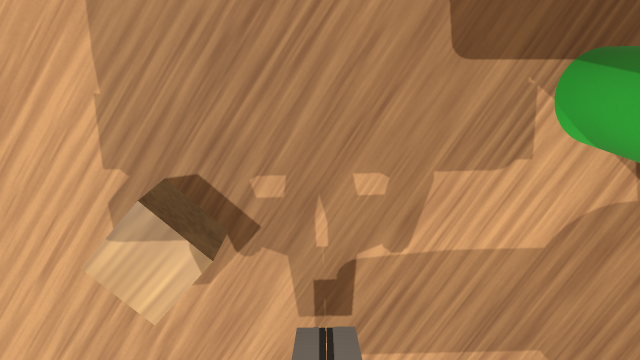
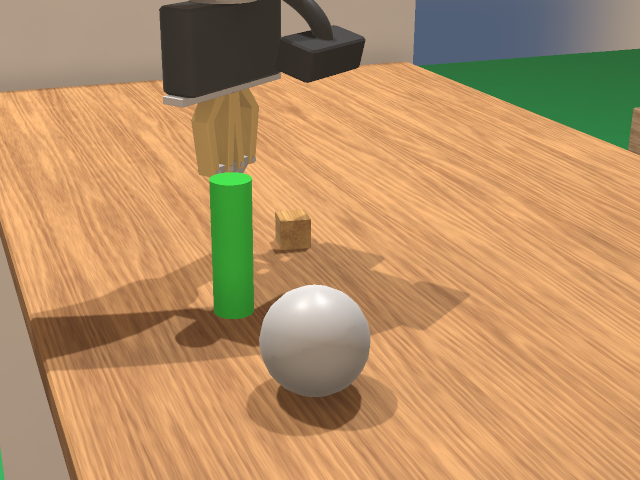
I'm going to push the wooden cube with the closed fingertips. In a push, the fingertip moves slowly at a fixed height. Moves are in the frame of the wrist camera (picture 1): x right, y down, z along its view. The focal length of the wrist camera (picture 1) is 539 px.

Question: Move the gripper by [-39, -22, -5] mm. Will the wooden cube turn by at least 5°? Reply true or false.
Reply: false

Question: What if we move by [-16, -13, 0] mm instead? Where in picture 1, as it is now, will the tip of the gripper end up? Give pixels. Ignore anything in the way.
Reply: [270, 299]
